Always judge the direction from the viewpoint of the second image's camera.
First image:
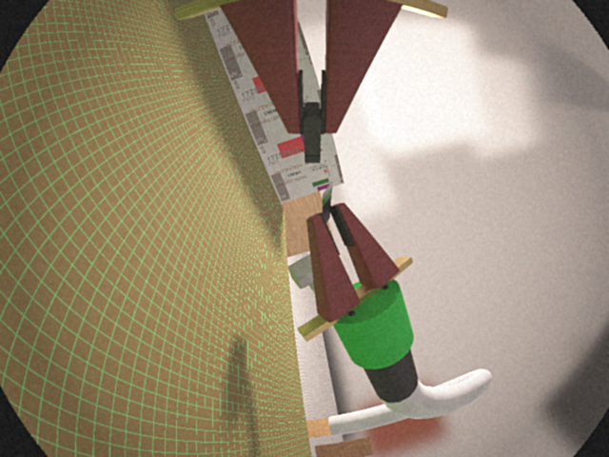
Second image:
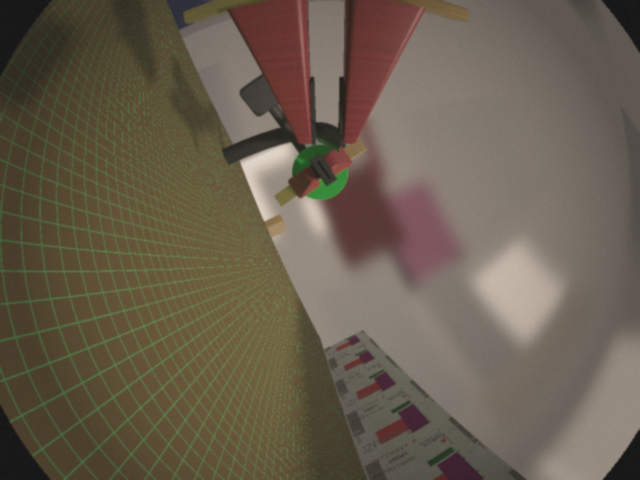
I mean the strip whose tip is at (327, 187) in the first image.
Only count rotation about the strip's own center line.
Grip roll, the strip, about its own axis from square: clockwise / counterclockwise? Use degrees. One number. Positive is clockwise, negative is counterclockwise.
+29
